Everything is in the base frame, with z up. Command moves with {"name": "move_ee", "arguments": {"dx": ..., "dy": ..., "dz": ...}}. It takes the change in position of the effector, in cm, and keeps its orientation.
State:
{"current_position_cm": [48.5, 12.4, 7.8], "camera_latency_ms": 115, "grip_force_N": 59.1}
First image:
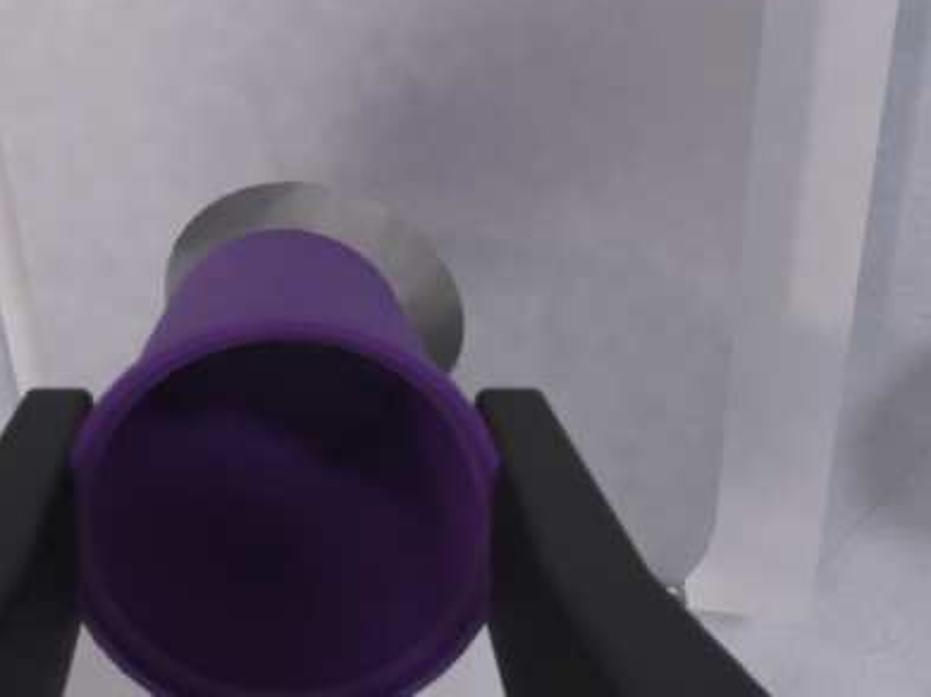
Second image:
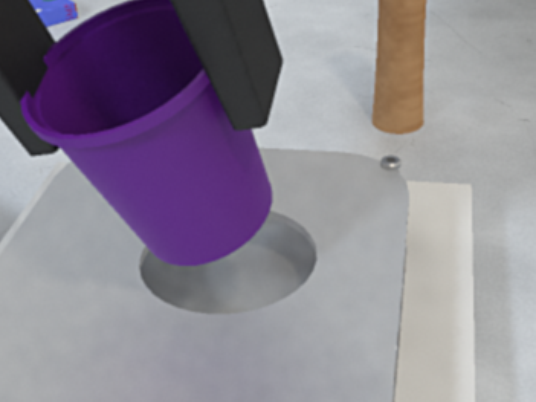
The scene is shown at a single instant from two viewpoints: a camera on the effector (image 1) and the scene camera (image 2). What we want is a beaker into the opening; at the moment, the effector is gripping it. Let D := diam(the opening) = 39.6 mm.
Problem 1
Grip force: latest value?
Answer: 59.1 N
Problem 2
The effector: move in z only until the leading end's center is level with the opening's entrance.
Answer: {"name": "move_ee", "arguments": {"dx": 0.0, "dy": 0.0, "dz": -1.7}}
